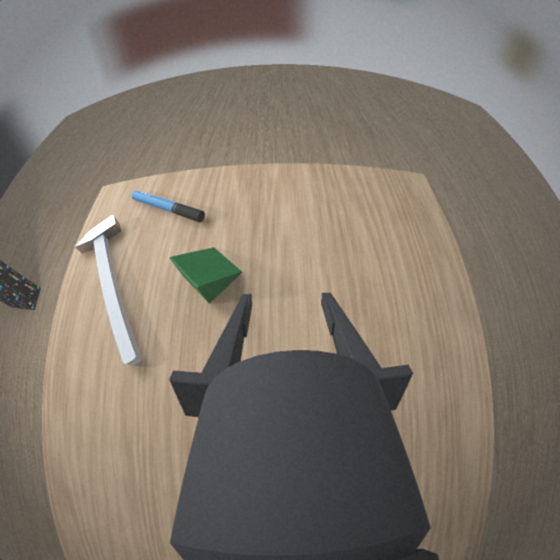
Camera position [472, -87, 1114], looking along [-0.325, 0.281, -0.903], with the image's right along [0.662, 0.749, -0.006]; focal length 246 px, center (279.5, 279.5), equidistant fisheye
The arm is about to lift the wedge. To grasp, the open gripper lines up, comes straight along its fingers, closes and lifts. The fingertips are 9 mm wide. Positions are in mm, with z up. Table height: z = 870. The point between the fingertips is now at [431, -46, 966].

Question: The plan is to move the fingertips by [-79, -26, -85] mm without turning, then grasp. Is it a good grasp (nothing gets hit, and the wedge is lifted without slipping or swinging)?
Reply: No.
